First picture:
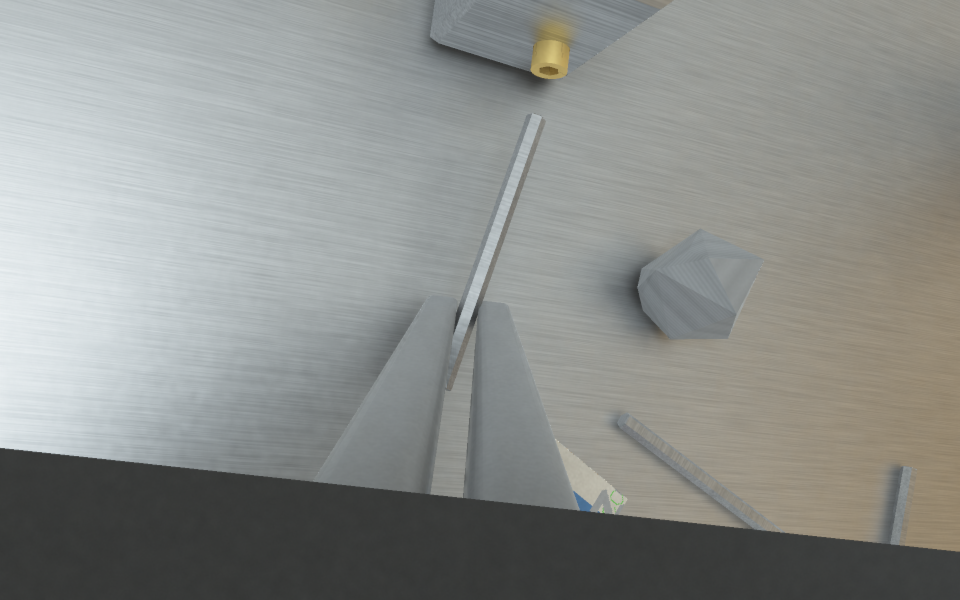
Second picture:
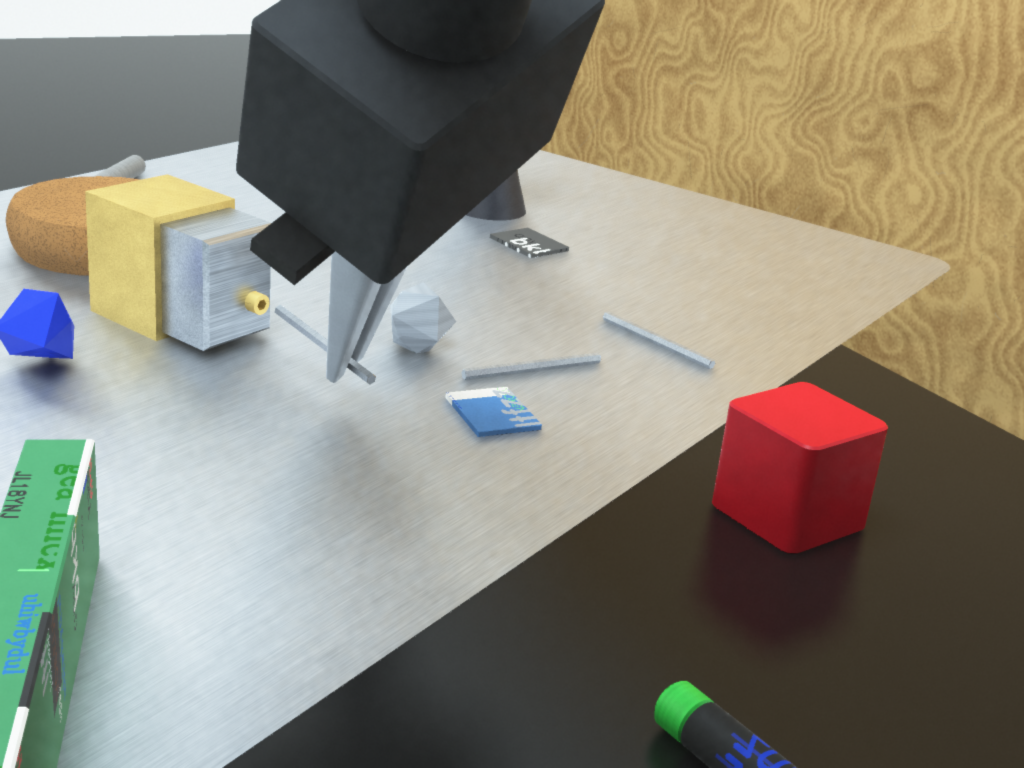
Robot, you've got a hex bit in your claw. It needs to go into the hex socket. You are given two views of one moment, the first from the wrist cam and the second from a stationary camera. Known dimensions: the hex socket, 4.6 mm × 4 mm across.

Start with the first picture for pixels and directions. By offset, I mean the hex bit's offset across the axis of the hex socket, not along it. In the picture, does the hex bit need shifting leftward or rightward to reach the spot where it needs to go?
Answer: It needs shifting rightward.
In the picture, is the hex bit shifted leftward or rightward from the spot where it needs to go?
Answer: It's shifted leftward.
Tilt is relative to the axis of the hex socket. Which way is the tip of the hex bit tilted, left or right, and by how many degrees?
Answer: Right, 12 degrees
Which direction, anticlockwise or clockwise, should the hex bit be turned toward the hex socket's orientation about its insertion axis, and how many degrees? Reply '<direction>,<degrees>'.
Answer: clockwise,22
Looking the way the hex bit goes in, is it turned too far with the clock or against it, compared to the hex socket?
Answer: Against it
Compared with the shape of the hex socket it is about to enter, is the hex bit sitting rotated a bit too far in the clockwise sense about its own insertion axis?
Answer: No
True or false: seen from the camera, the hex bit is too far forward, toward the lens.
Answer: True
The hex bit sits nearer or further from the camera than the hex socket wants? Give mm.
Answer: Nearer, 3.5 mm.
